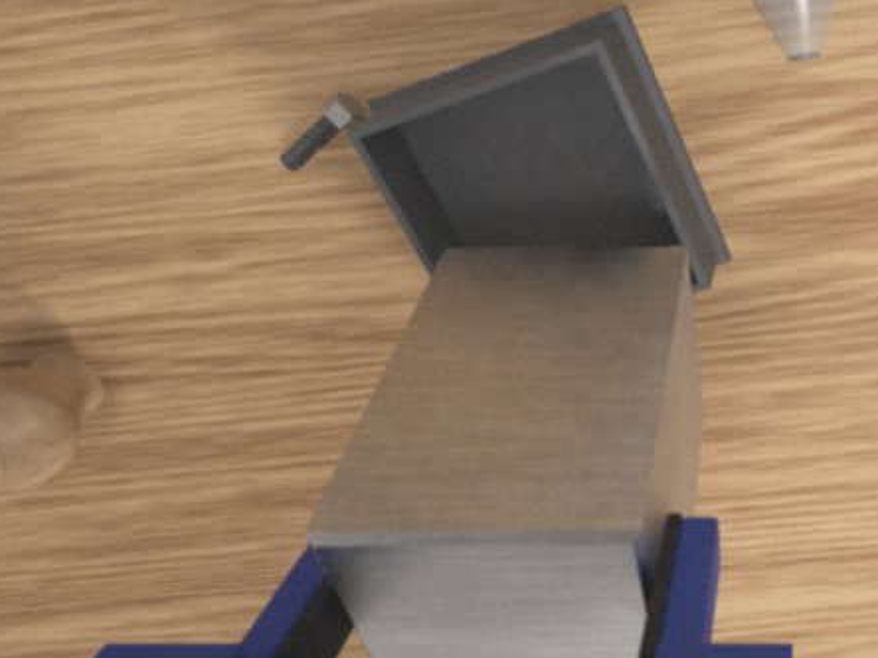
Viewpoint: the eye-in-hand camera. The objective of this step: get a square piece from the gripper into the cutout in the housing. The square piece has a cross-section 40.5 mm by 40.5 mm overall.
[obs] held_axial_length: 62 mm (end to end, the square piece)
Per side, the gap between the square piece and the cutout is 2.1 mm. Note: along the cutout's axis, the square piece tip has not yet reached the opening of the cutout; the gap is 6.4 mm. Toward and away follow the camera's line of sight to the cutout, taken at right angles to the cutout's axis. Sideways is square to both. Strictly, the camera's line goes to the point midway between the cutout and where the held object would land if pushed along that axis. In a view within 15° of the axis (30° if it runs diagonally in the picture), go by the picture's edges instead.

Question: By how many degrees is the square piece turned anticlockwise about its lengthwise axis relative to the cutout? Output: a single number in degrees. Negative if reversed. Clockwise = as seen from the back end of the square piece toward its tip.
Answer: -19

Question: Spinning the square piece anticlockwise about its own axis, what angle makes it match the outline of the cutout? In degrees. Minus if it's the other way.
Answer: 19

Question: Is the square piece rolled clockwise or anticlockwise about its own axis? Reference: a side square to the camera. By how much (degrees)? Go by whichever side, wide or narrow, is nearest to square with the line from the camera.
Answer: anticlockwise, 20 degrees

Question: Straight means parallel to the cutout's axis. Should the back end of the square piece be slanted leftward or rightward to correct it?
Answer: It should be slanted leftward.

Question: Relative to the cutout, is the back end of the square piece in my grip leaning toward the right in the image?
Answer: Yes

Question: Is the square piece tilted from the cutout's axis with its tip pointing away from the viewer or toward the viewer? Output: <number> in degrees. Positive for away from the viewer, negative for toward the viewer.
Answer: -10

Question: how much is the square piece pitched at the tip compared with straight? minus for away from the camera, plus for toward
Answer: +10°

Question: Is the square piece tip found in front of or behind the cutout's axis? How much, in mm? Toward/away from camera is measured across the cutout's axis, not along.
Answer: behind, 13.5 mm

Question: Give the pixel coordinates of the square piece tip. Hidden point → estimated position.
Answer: (585, 334)

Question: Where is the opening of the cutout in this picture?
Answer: (535, 214)

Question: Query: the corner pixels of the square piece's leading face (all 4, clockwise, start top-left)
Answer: (455, 249), (681, 248), (698, 409), (502, 410)

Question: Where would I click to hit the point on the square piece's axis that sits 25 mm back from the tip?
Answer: (559, 433)

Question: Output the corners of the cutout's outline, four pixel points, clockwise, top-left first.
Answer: (358, 138), (596, 51), (699, 284), (483, 352)

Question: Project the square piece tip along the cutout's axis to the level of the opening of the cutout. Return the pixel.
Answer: (592, 318)

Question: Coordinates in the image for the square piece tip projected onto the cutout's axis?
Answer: (525, 227)
